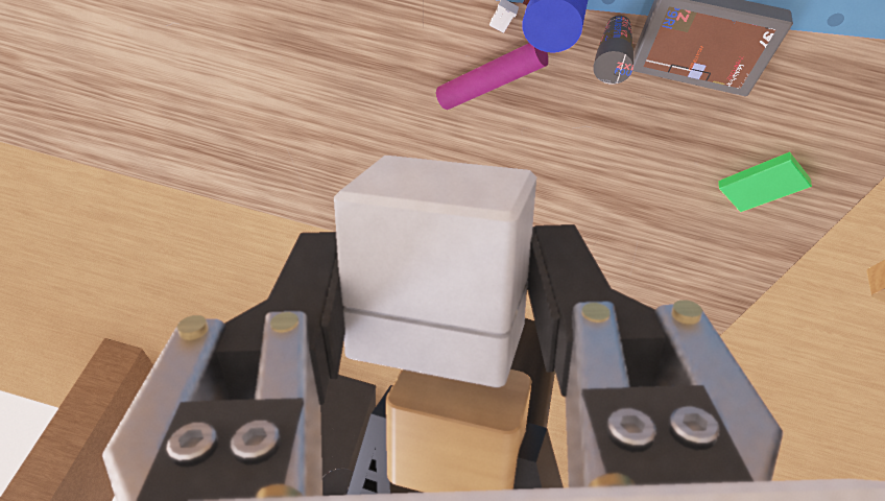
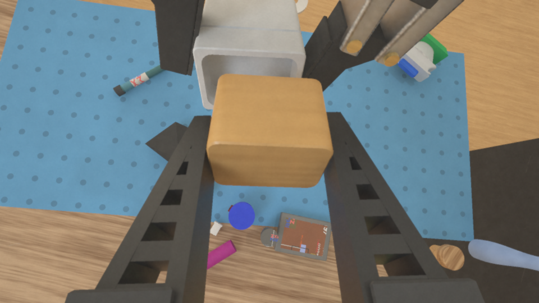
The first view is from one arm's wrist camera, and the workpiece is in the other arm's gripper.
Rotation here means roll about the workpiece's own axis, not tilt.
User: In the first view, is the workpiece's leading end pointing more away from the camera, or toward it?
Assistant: toward
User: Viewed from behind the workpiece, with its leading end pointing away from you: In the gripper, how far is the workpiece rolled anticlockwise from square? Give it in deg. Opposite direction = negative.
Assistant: -5
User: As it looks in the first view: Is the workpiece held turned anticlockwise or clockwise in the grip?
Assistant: anticlockwise
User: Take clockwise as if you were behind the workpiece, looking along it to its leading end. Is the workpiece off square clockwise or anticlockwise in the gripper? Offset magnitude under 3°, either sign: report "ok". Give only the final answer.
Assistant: clockwise
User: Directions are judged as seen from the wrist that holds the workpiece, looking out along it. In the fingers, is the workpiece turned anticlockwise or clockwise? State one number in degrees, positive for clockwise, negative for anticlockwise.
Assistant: +5
